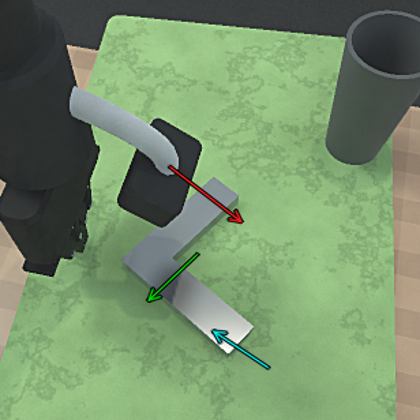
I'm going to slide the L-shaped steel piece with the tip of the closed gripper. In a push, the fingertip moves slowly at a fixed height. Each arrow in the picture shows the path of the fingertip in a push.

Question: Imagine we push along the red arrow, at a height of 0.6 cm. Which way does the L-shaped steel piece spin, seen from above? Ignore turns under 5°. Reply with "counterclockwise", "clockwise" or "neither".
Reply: clockwise

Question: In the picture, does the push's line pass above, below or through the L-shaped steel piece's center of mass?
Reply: Above it

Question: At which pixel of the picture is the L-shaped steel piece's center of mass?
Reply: (188, 262)

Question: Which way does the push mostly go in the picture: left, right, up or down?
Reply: right

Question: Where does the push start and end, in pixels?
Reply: From (169, 166) to (241, 221)
